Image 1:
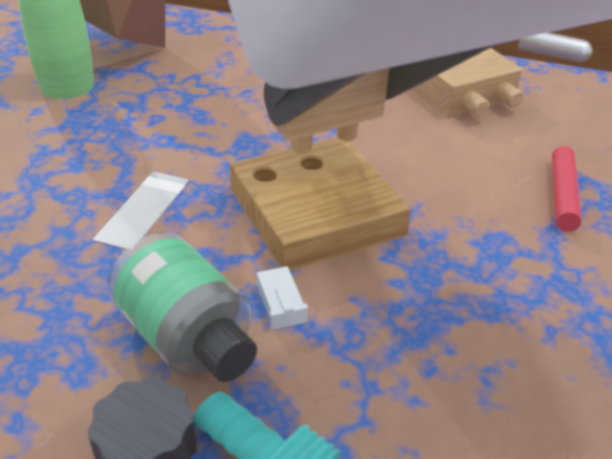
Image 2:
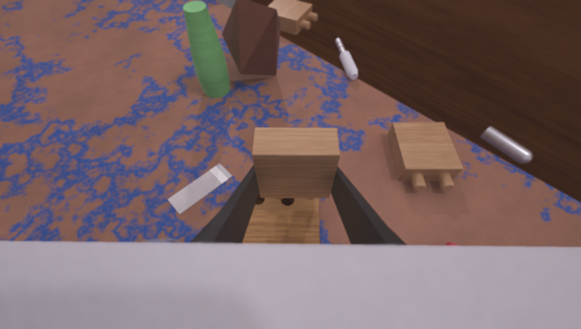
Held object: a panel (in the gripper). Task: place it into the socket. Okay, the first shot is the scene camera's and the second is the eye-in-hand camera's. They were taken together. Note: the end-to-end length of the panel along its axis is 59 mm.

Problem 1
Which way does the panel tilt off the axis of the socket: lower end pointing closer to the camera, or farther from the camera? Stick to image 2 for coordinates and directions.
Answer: Farther
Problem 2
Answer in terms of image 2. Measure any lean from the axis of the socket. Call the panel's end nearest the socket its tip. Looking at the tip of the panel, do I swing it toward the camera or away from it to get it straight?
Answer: Toward
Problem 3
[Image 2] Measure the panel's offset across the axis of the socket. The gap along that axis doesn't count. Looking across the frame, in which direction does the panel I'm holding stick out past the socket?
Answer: To the right.
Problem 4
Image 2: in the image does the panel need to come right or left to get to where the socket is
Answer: left
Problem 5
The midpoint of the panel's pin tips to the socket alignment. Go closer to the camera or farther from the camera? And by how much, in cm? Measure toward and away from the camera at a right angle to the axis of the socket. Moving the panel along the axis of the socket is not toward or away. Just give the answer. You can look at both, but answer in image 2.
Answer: Farther, 0.2 cm
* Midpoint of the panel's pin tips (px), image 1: [324, 142]
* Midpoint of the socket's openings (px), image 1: [289, 167]
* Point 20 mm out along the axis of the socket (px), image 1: [289, 126]
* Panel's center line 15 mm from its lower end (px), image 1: [326, 110]
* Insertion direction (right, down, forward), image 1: [-0.03, 0.77, 0.64]
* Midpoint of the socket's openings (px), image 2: [272, 198]
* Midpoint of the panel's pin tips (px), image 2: [294, 194]
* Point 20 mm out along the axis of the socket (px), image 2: [271, 184]
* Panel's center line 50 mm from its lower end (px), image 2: [295, 151]
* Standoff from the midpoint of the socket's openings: 0.9 cm
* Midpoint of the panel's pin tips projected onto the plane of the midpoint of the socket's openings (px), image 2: [294, 200]
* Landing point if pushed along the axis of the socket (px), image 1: [323, 160]
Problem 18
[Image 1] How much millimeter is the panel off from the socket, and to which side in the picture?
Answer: 14 mm to the right
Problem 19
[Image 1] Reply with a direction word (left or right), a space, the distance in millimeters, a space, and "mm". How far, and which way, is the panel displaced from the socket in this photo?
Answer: right 14 mm
